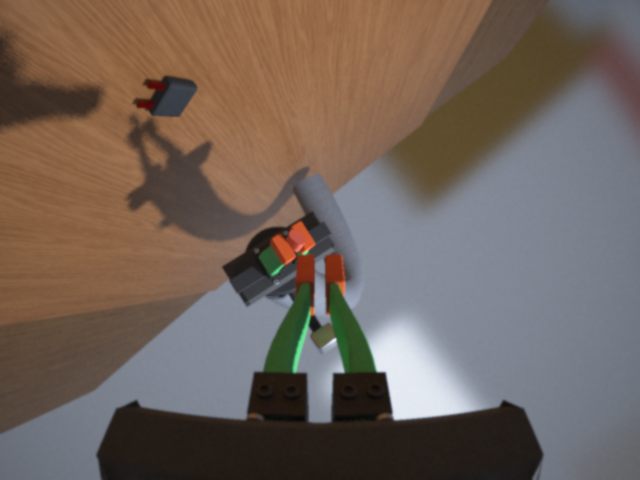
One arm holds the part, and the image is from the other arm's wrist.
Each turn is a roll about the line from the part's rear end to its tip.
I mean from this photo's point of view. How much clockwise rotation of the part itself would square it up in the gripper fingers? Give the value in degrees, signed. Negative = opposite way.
18.6

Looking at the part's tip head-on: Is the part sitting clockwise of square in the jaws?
No
